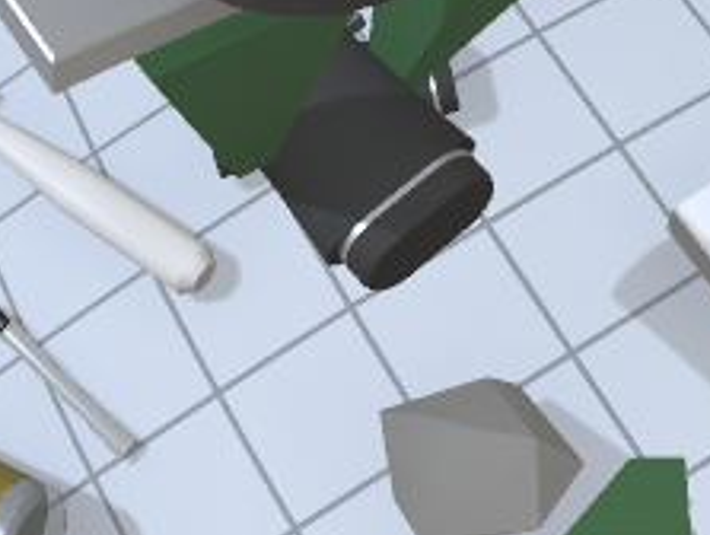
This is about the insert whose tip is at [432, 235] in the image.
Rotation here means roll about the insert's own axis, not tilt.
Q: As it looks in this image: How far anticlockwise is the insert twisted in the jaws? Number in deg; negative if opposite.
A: +25

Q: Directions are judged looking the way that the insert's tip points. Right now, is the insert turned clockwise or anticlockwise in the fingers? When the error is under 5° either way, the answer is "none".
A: Clockwise

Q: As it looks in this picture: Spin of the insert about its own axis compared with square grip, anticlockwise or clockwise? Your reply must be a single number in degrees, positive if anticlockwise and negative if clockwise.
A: +25
